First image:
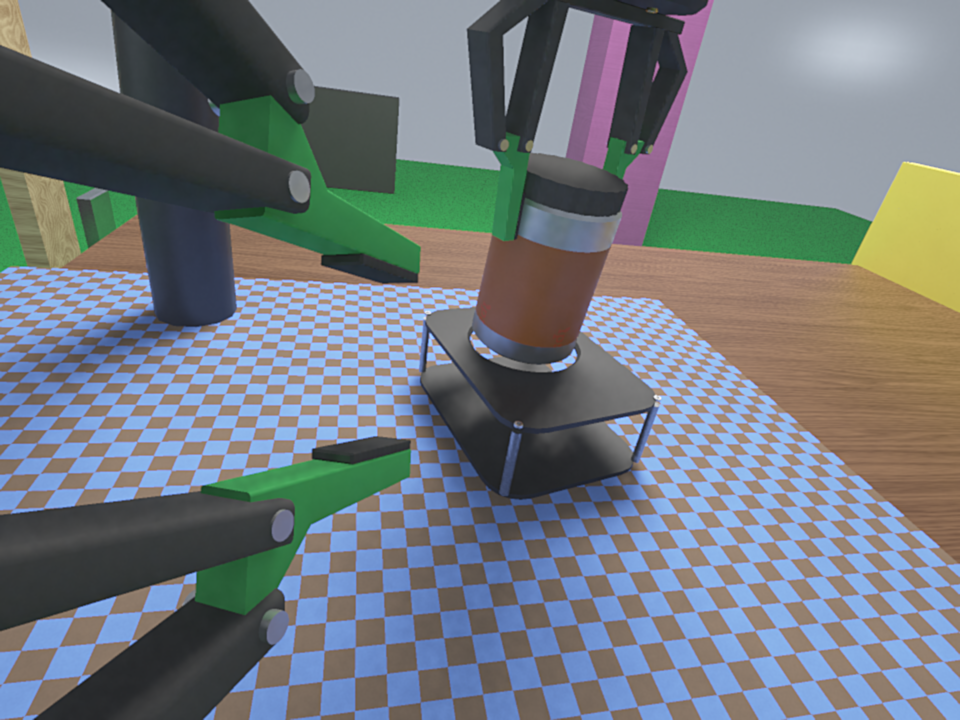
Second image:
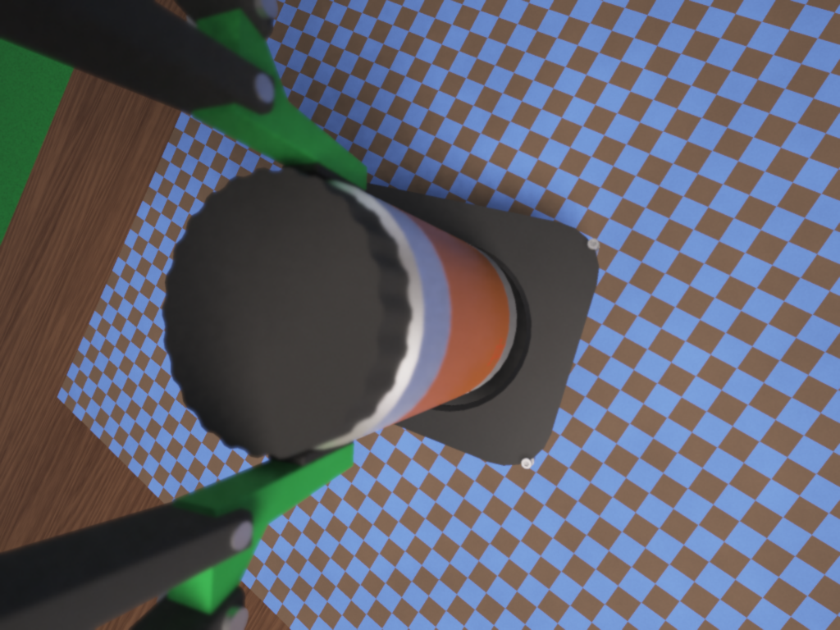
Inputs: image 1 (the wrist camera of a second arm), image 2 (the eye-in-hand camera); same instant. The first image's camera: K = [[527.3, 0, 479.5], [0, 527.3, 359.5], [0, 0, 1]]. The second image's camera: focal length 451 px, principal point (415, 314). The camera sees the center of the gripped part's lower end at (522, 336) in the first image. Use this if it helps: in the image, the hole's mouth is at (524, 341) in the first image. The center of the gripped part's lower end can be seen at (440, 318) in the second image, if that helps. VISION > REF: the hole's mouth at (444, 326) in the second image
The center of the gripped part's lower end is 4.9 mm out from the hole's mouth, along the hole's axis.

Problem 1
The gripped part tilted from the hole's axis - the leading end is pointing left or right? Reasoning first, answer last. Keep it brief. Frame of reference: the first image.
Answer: Leading end at (522, 336)
50 mm back along its center line: (544, 260)
If it were straight, that would be at (537, 257)
The difference has a component of 7.1 px right
At about 1.79 px/mm, that's 7.1 / 1.79 = 4.0 mm
Its tail end leans asin(4.0 / 50) = 5° that way, so its leading end points left
=> left
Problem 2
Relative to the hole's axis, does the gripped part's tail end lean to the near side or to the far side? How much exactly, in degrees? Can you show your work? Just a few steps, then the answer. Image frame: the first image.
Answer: If it were straight, the gripped part would be seen about 64° from end-on
It's seen about 60° from end-on
Its tail end leans 64 - 60 = 4° to the near side, so its leading end points to the far side
=> 4 deg to the near side
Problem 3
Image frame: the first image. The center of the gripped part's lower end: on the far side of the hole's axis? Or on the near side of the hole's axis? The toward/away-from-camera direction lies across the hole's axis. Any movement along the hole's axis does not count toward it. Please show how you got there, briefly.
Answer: The first image: leading end at (522, 336), hole at (524, 341)
The second image: leading end at (440, 318), hole at (444, 326)
Let g be the gap along the axis, d the offset away from the first image's camera, and s the offset to the right in the first image
s ≈ -1.7 mm
In the first image it looks 3.1 mm out along the axis: 0.89 g + 0.45 d = 3.1
In the second image it looks -3.2 mm across the axis (down is positive): 0.78 d + 0.63 s = -3.2
Solving: g = 4.9 mm, d = -2.7 mm
=> near side
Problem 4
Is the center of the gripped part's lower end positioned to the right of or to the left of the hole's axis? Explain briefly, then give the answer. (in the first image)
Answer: Leading end at (522, 336), hole at (524, 341)
Gap along the axis ≈ 4.9 mm
Pushed straight in, it lands at (521, 343)
Its miss has a component of 2.8 px left
Scale that way ≈ 1.63 px/mm
Offset = 2.8 / 1.63 = 1.7 mm
=> left
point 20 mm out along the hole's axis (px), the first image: (529, 312)
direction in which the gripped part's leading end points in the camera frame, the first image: [-0.20, 0.81, 0.55]
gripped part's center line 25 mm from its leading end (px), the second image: (413, 317)
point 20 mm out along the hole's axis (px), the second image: (429, 326)
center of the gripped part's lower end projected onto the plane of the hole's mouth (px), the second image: (443, 318)
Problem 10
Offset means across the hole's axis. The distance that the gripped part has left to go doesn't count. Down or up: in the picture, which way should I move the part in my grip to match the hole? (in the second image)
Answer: down
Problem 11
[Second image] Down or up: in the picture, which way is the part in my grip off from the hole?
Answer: up
